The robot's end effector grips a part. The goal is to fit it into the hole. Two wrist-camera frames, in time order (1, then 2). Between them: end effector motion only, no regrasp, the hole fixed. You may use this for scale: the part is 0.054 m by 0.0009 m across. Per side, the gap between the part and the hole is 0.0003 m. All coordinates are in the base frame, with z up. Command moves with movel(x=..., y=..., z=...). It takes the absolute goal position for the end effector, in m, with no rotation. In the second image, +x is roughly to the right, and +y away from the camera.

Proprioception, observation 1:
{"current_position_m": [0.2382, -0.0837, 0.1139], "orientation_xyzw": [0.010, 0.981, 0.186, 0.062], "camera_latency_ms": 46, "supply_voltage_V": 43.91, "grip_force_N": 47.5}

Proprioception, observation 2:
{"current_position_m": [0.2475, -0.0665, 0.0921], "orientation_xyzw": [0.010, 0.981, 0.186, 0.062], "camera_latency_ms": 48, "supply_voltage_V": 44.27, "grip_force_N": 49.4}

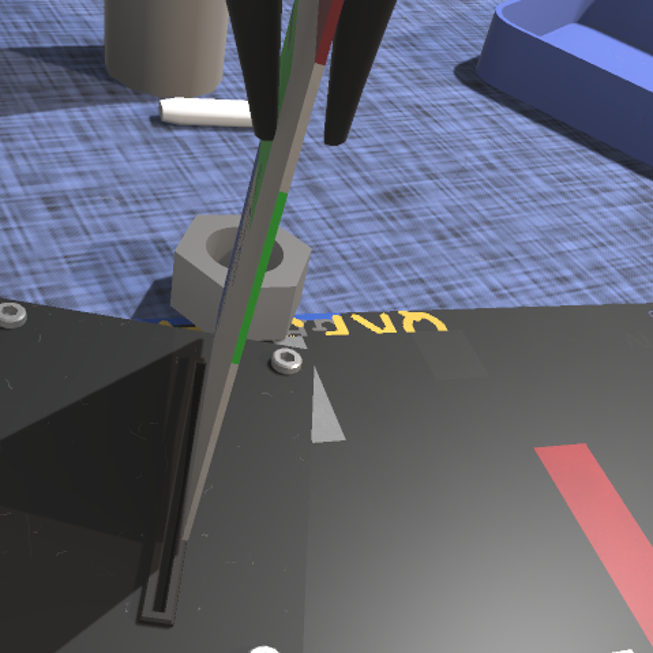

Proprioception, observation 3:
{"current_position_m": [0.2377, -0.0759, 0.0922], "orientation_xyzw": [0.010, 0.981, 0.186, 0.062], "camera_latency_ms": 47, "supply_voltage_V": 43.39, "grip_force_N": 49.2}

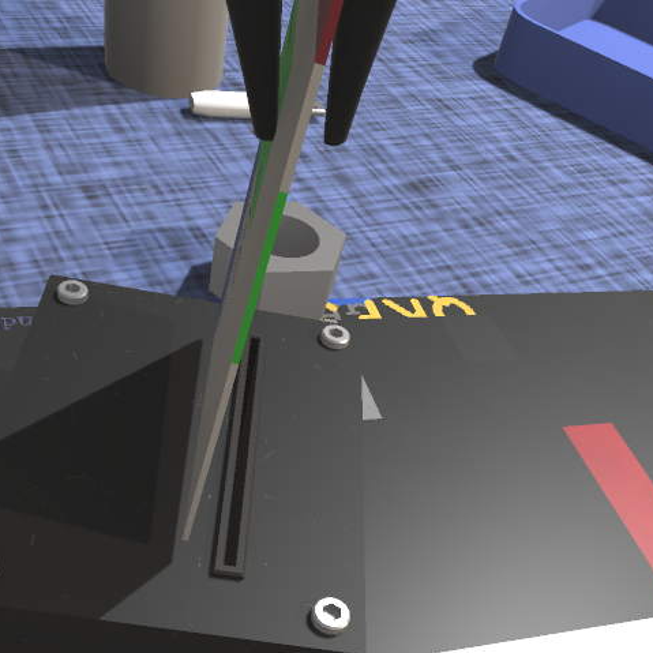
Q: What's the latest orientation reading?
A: [0.010, 0.981, 0.186, 0.062]
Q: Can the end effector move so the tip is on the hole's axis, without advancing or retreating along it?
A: movel(x=0.2448, y=-0.0775, z=0.0922)
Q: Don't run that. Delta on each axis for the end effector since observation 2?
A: [-0.0098, -0.0094, 0.0001]
